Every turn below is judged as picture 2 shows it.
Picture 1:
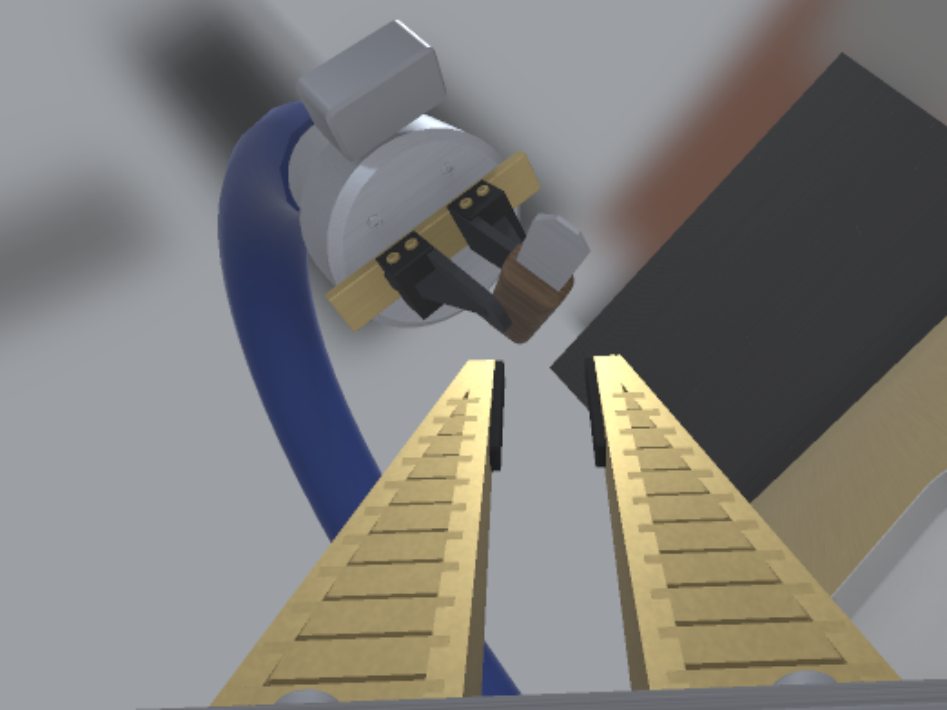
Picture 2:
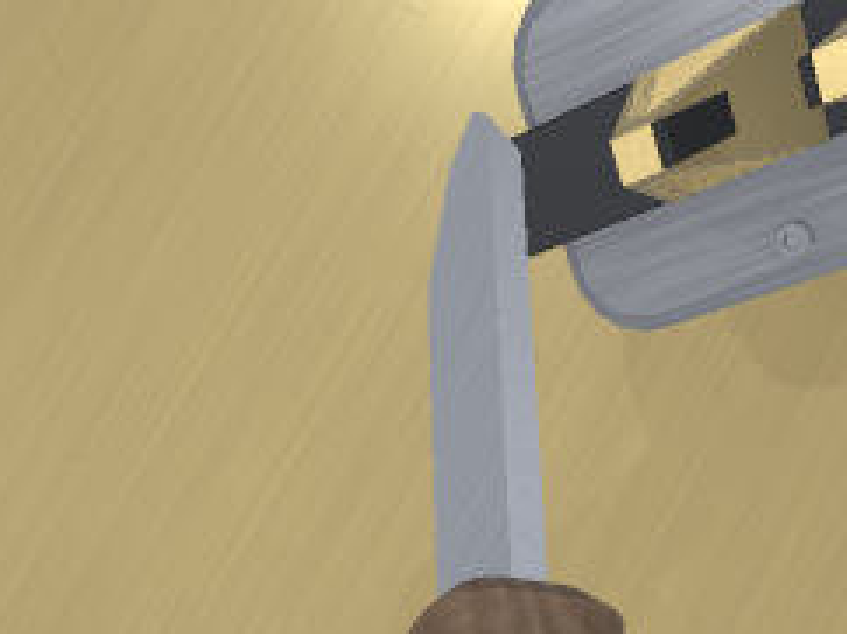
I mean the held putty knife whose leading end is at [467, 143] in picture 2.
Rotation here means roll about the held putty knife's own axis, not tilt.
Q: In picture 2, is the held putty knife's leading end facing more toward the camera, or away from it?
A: away

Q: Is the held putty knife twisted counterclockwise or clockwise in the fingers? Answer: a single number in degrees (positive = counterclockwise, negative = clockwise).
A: -13
